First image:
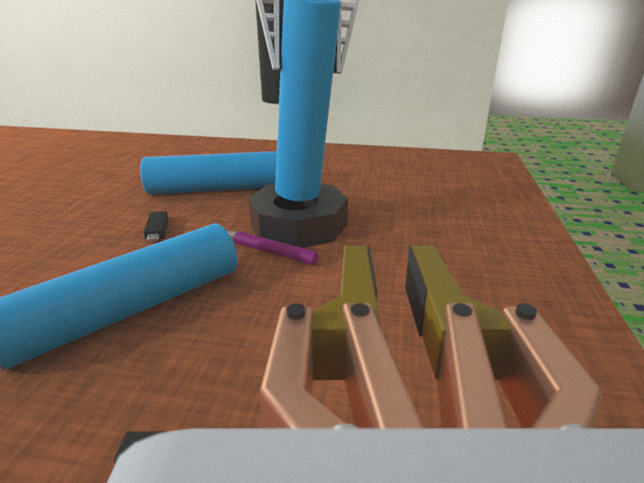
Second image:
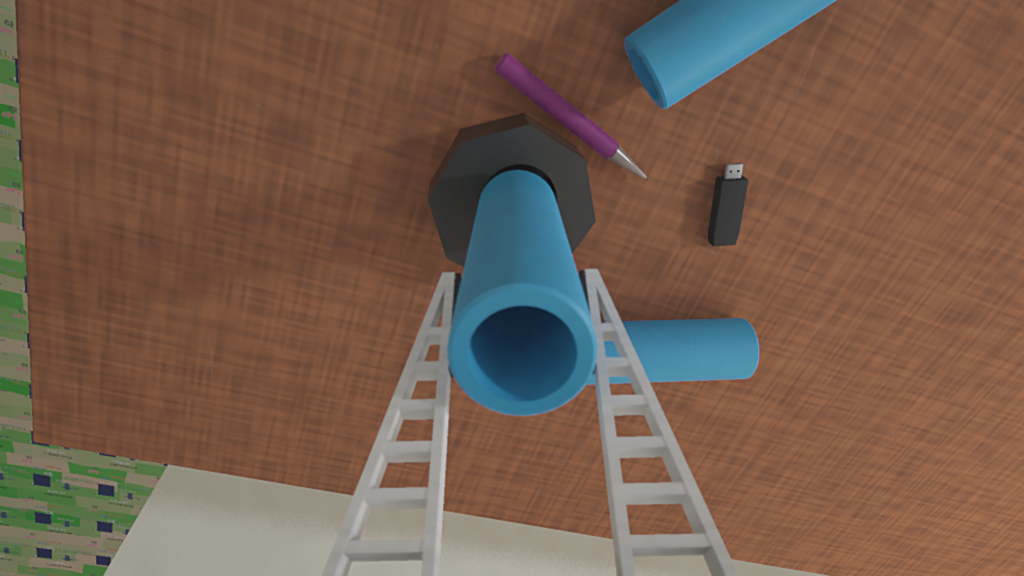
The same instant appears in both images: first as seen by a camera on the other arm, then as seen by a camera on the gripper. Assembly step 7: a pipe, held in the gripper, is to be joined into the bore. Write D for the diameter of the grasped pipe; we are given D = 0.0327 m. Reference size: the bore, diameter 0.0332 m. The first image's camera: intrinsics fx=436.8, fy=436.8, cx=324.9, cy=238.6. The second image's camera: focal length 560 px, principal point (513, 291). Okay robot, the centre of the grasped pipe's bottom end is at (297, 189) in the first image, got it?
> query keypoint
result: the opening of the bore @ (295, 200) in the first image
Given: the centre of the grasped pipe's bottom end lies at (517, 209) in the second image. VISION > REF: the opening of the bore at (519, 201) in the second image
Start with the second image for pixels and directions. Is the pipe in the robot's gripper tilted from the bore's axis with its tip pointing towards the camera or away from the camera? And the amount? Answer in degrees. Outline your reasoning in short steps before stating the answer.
If it were straight, the pipe would be seen about 22° from end-on
It's seen about 14° from end-on
Its tail end leans 22 - 14 = 8° towards the camera, so its tip points away from the camera
So: 8° away
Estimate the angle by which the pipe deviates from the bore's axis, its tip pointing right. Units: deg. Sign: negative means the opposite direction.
+3
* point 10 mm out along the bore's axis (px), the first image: (295, 188)
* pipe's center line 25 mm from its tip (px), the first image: (300, 158)
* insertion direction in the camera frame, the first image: [0.00, 0.87, 0.49]
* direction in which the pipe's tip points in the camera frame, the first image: [-0.11, 0.82, 0.57]
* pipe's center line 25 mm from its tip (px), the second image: (518, 225)
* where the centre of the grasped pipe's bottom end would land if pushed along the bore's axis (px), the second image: (515, 201)
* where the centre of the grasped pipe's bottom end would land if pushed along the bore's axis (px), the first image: (297, 200)
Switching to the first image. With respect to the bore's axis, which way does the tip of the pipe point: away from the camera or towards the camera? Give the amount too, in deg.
6° away
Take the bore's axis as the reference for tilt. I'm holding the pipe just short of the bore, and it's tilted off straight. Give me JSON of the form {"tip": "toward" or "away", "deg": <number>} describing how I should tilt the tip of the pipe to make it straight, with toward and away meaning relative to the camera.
{"tip": "toward", "deg": 6}
